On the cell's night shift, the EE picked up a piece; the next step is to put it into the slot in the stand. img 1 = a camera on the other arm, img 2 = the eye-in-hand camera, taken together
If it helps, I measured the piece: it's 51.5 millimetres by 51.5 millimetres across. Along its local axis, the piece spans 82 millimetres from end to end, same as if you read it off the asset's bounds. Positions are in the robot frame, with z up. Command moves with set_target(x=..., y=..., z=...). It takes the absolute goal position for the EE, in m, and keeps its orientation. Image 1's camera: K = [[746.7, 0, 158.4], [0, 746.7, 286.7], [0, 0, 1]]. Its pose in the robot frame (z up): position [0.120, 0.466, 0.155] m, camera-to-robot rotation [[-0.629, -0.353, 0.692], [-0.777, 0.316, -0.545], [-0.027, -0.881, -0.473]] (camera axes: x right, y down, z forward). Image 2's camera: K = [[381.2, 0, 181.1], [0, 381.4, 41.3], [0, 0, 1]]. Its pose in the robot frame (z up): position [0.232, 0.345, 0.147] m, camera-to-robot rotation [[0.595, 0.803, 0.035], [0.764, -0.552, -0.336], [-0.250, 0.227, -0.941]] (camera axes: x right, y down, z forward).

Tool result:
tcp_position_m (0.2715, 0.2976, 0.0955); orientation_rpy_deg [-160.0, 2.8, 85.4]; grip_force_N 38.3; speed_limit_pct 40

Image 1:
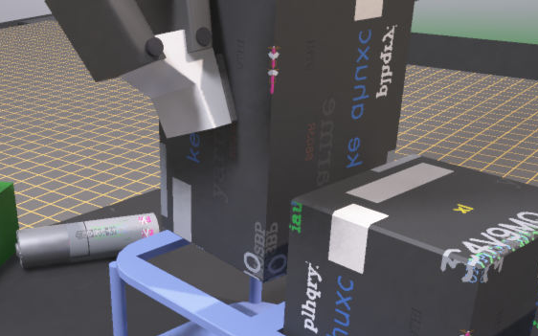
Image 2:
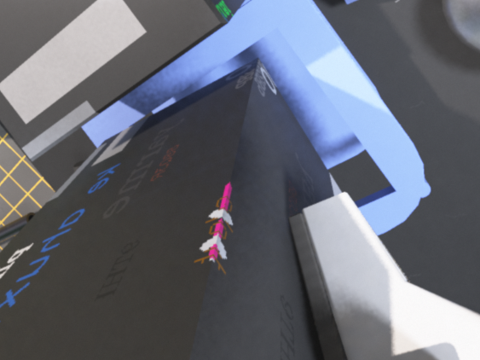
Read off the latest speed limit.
40%
